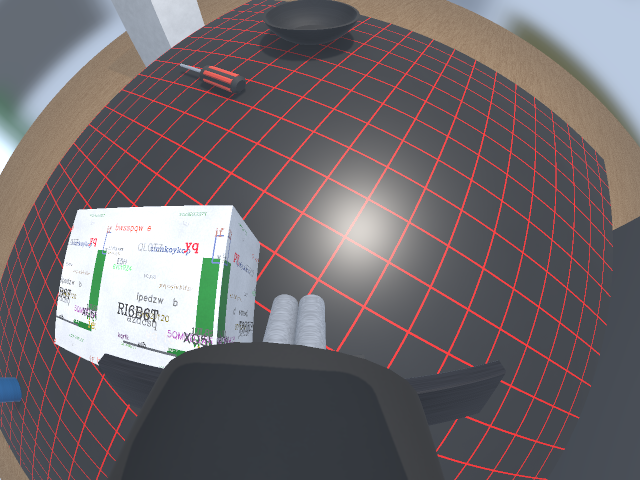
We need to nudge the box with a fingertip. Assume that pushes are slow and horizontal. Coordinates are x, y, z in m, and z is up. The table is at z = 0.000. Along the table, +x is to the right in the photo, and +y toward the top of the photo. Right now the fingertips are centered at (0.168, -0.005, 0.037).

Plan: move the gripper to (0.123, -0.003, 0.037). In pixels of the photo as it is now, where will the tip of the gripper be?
(204, 303)

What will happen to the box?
It slides along with almost no turn.

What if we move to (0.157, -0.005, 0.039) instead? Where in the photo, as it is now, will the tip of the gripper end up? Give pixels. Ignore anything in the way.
(274, 309)

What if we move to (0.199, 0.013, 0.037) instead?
(366, 270)

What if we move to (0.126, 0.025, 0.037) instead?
(216, 247)
